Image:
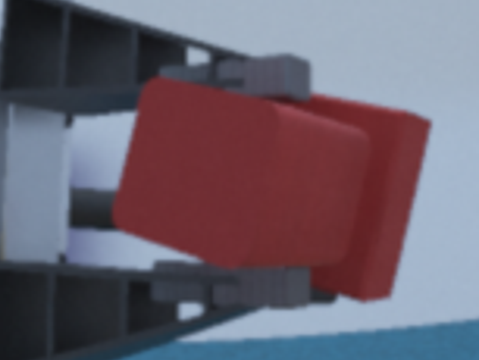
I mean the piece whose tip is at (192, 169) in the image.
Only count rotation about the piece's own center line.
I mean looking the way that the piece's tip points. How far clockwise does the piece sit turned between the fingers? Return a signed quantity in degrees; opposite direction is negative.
-14
